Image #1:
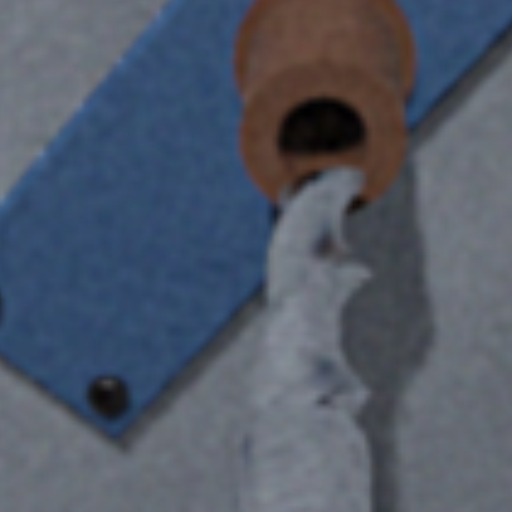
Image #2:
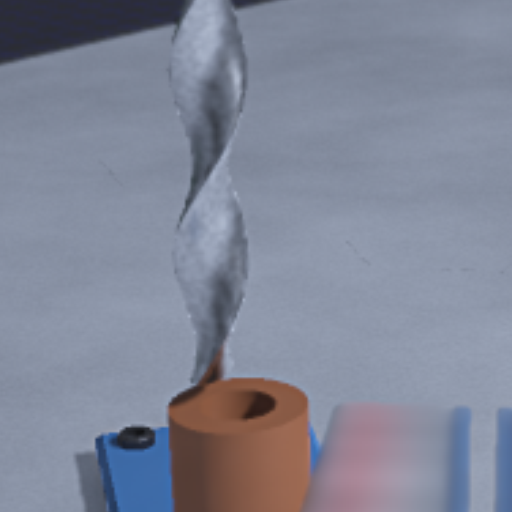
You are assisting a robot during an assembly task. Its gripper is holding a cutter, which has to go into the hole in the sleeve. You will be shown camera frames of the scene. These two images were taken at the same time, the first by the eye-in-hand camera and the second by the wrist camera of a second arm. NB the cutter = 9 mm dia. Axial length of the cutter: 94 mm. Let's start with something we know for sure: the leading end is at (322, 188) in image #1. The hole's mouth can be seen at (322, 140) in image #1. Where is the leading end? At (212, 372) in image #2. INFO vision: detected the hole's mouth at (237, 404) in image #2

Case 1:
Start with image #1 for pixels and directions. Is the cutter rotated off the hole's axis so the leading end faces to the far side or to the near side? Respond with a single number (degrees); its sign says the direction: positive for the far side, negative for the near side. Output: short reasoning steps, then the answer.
Leading end at (322, 188)
50 mm back along its center line: (306, 438)
If it were straight, that would be at (317, 455)
The difference has a component of 16.5 px to the near side
At about 11.9 px/mm, that's 16.5 / 11.9 = 1.4 mm
Its rear end leans asin(1.4 / 50) = 2° that way, so its leading end points to the far side
Final answer: 2
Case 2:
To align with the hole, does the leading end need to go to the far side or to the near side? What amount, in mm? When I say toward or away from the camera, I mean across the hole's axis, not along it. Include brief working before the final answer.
Image #1: leading end at (322, 188), hole at (322, 140)
Image #2: leading end at (212, 372), hole at (237, 404)
Let g be the gap along the axis, d the offset away from image #1's camera, and s the offset to the right in image #1
s ≈ 0.1 mm
In image #1 it looks 4.7 mm out along the axis: 0.35 g + 0.94 d = 4.7
In image #2 it looks 4.1 mm out along the axis: 0.92 g + 0.26 d - 0.29 s = 4.1
Solving: g = 3.4 mm, d = 3.7 mm
Final answer: 3.7 mm to the near side
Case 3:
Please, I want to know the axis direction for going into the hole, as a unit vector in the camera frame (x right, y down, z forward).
[0.04, -0.48, 0.88]
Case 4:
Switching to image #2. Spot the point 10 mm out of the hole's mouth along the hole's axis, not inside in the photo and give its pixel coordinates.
(234, 325)
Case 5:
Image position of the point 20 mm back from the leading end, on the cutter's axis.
(209, 212)
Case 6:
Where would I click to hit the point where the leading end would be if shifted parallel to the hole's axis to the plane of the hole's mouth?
(213, 398)
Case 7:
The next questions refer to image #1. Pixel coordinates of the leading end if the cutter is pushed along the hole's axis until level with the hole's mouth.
(322, 176)
